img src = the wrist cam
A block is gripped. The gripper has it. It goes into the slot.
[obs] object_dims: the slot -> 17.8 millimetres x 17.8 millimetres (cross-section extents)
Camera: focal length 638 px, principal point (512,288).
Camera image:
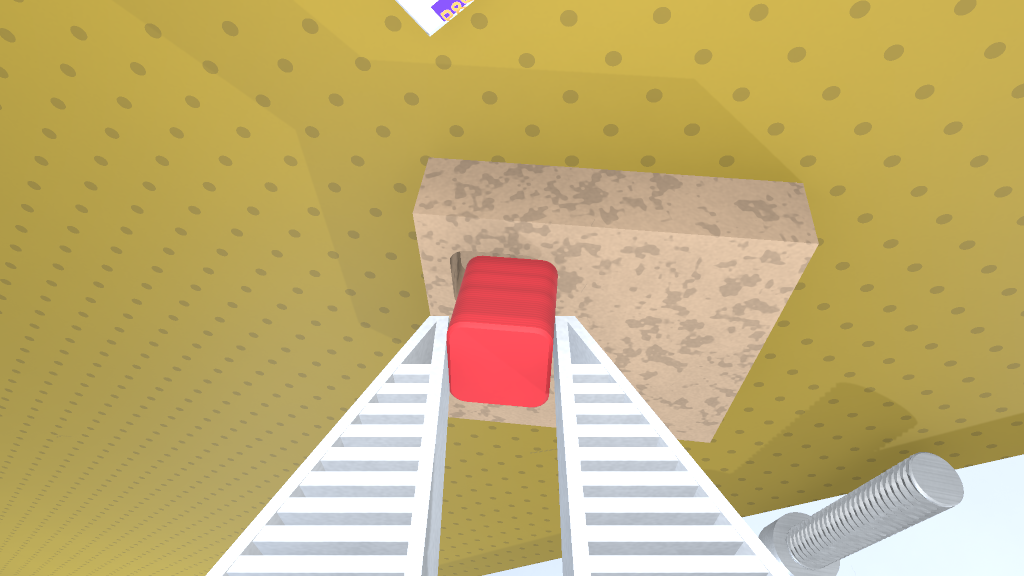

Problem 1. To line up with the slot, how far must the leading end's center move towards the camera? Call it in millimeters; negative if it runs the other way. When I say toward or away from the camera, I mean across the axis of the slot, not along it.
-2
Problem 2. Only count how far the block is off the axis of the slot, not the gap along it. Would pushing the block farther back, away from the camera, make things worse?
No
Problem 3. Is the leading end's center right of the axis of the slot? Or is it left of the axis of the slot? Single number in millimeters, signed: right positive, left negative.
3
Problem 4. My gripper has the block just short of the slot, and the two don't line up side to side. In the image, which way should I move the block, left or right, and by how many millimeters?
Left, 3 mm
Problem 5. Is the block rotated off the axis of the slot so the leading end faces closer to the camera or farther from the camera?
Farther
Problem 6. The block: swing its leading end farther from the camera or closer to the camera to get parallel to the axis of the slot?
Closer
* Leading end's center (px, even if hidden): (511,294)
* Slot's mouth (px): (496,283)
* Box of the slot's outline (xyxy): [448, 249, 543, 314]
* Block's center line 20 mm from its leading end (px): (499,362)
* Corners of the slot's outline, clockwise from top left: (448,249), (543,256), (540,314), (455,306)
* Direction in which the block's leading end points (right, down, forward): [0.10, -0.55, 0.83]
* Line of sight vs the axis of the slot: 51°
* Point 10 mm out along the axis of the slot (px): (490,324)
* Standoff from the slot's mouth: 3 mm
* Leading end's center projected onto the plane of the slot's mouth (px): (513,280)
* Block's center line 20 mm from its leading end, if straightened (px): (498,386)
